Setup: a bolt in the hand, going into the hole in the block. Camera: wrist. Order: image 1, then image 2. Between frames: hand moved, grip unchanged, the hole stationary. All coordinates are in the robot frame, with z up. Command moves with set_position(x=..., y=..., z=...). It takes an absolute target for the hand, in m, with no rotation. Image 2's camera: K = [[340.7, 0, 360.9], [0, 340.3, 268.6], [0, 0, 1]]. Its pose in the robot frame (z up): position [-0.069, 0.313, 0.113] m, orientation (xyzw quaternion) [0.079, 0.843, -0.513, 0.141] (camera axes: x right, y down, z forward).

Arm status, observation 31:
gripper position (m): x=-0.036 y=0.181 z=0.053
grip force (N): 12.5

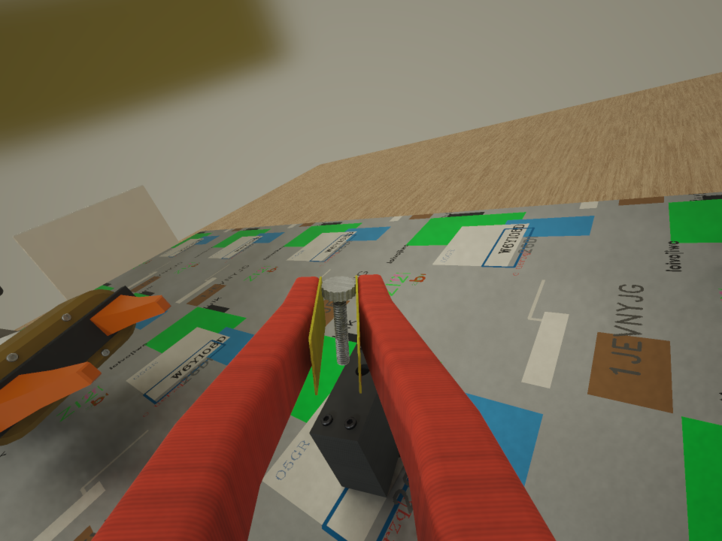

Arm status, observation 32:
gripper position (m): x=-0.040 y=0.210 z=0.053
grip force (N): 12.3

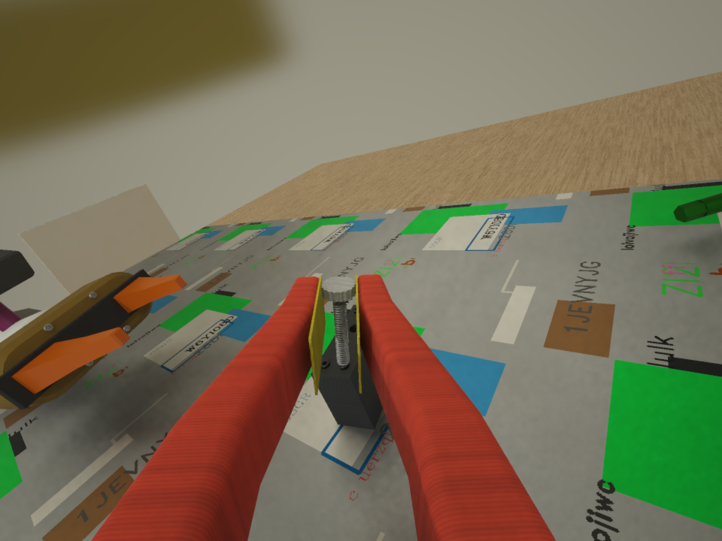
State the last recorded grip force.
12.3 N

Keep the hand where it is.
set_position(x=-0.040, y=0.210, z=0.053)

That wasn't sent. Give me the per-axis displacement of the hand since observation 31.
x=-0.004 y=0.029 z=0.000
